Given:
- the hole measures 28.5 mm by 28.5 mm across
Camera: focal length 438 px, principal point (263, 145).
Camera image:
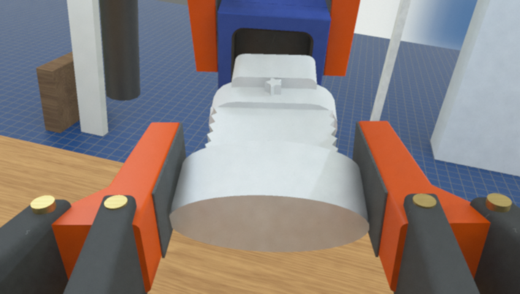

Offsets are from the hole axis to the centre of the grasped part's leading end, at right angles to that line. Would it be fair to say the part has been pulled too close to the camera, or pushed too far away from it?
pushed

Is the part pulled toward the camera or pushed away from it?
pushed

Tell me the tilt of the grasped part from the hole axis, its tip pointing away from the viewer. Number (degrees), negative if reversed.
-7

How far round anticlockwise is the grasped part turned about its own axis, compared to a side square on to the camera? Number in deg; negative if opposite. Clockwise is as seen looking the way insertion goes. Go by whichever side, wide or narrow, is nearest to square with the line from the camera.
1

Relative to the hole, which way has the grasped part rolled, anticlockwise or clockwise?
Anticlockwise

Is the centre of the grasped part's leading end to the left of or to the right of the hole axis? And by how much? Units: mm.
2 mm right

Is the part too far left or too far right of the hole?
right
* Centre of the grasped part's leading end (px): (274, 86)
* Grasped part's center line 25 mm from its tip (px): (272, 130)
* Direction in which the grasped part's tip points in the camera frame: [0.05, -0.67, 0.74]
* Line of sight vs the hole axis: 25 deg
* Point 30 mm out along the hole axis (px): (269, 107)
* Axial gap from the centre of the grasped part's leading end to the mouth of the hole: 12 mm
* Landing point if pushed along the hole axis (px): (274, 71)
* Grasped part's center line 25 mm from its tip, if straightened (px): (274, 123)
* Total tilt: 7 deg
